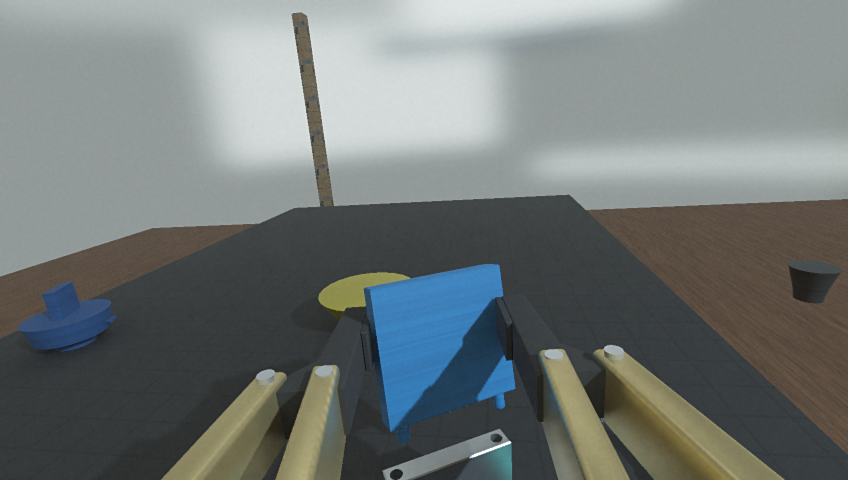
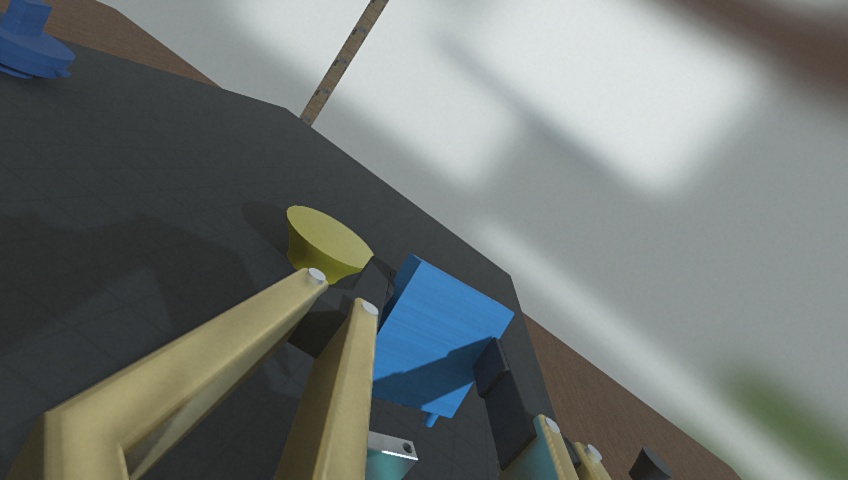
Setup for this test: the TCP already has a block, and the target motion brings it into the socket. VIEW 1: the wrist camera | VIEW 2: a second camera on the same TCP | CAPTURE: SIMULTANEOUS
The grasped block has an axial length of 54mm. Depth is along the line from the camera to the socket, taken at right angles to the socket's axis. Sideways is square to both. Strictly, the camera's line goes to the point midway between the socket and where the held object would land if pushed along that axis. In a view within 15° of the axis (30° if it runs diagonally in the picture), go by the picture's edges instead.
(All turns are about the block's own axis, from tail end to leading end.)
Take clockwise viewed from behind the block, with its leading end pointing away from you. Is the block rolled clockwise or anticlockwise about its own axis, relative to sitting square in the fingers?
Anticlockwise

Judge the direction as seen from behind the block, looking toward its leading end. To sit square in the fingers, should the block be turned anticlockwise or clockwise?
Clockwise

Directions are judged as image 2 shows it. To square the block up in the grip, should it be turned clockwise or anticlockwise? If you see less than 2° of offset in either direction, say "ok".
Clockwise
